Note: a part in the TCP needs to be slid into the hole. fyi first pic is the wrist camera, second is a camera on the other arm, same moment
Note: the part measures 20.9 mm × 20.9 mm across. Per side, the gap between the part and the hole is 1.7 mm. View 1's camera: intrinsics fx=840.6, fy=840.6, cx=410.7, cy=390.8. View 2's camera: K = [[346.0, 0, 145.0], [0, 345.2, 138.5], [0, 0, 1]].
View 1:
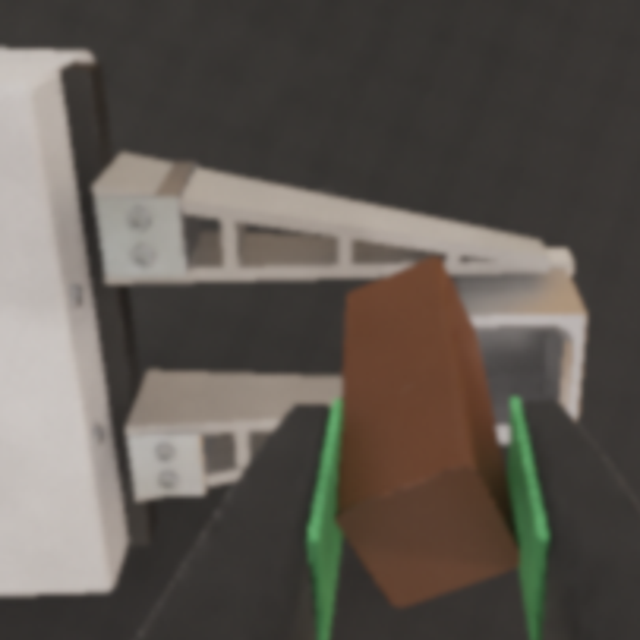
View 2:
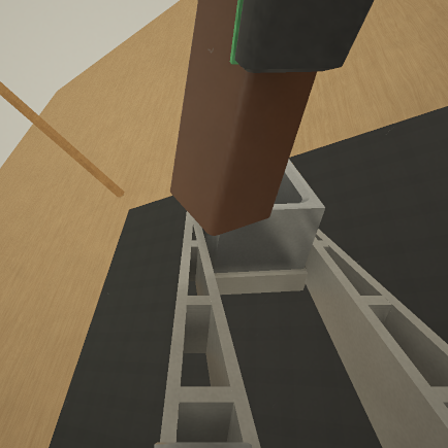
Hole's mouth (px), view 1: (508, 382)
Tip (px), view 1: (412, 316)
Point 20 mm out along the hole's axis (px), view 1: (517, 429)
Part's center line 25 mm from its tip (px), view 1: (418, 382)
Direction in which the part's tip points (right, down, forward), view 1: [-0.04, -0.55, 0.83]
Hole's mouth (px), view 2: (257, 177)
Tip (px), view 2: (218, 203)
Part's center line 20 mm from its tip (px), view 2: (232, 140)
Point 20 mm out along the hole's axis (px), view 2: (268, 126)
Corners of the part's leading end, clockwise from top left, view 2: (167, 190), (224, 176), (273, 217), (210, 238)
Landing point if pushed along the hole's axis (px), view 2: (215, 222)
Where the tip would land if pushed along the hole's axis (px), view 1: (412, 302)
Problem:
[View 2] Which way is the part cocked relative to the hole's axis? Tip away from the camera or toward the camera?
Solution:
Toward
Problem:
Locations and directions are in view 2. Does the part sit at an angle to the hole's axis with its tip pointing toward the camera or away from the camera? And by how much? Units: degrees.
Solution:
4° toward
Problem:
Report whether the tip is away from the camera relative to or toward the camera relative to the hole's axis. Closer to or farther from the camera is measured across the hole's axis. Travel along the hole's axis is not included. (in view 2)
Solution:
Toward
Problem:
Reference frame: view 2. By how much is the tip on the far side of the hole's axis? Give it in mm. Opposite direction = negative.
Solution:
-26.8
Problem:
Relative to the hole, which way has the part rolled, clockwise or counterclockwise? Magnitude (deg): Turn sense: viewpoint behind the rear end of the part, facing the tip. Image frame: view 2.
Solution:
24° counterclockwise
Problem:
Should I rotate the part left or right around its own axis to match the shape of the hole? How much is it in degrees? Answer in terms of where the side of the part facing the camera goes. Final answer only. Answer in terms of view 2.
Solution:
24° left
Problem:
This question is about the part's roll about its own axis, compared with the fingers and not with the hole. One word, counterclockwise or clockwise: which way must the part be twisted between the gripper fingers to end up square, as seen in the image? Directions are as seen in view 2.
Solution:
clockwise
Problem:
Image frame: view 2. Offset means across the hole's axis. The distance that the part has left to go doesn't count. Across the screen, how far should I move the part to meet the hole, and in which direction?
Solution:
9.9 mm to the right
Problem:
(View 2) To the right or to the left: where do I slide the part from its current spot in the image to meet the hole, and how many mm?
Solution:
To the right, 9.9 mm
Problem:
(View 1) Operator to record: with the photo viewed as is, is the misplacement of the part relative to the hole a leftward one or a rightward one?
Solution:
Leftward
